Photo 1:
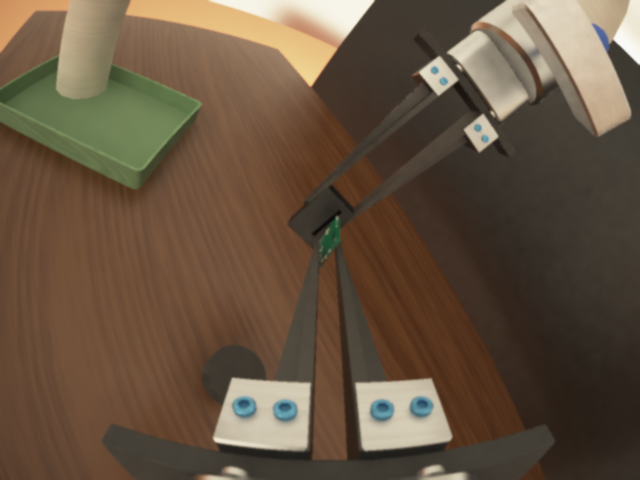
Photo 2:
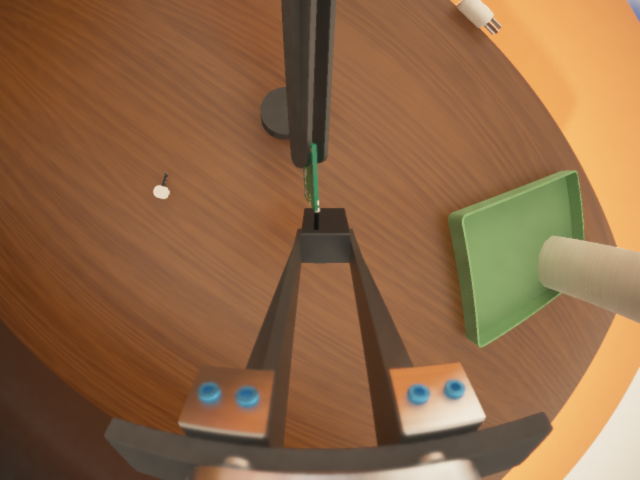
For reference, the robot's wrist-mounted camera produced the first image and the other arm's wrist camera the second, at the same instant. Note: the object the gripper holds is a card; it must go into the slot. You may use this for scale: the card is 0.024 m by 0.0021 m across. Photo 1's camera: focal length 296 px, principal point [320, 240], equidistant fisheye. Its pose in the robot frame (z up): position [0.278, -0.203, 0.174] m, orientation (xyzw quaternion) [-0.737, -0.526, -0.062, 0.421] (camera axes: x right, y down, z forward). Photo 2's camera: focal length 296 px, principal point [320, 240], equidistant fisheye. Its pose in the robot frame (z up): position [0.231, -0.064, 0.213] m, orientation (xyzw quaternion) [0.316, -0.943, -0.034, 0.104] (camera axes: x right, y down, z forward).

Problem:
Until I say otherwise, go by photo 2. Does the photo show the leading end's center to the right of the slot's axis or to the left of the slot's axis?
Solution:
left
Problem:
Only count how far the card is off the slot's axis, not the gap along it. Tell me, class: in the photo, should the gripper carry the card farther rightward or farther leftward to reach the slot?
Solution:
It should carry it farther rightward.
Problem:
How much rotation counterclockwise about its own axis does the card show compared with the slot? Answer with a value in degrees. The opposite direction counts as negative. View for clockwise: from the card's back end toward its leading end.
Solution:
14
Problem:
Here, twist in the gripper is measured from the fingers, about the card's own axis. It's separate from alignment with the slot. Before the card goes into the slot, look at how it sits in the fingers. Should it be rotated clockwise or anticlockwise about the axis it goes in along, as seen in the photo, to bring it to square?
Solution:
It should be rotated anticlockwise.
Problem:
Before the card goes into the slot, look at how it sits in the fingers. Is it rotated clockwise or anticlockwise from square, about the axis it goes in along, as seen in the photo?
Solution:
It's rotated clockwise from square.
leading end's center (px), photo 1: [327, 232]
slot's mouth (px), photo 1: [326, 223]
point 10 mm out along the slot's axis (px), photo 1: [325, 229]
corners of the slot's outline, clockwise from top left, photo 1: [311, 234], [339, 210], [342, 213], [314, 236]
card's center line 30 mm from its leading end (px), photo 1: [325, 256]
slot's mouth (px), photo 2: [316, 220]
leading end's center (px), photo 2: [311, 204]
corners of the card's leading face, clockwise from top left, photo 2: [304, 197], [308, 197], [319, 211], [315, 212]
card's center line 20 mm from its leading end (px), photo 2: [309, 165]
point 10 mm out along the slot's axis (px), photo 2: [316, 202]
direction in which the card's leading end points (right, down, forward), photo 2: [0.04, 0.90, 0.44]
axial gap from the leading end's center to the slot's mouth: 9 mm
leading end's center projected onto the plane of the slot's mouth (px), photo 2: [311, 219]
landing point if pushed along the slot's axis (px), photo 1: [328, 227]
